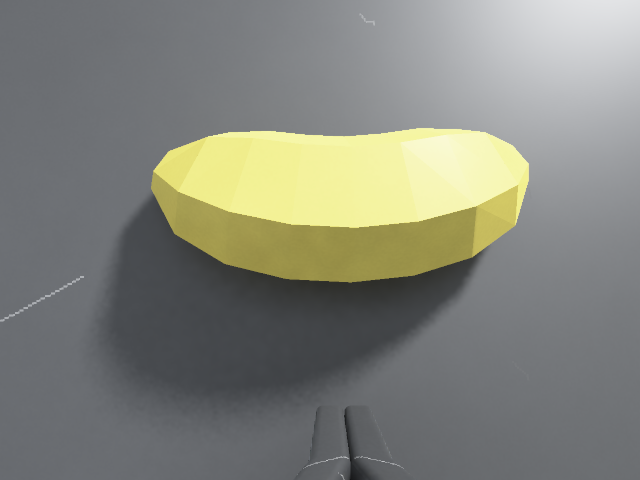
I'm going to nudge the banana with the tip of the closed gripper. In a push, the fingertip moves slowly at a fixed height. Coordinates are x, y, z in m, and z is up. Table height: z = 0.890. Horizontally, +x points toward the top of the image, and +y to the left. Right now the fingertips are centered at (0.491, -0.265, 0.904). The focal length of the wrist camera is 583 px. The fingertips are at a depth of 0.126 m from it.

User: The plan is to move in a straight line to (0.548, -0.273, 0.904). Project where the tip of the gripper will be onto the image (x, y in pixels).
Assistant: (372, 202)

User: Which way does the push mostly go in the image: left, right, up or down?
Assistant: up

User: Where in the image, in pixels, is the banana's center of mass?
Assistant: (346, 197)

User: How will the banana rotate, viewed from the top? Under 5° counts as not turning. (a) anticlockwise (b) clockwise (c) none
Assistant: a

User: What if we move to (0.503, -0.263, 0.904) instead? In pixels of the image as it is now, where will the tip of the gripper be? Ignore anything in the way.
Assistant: (330, 400)

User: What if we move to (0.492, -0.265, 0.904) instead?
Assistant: (342, 451)
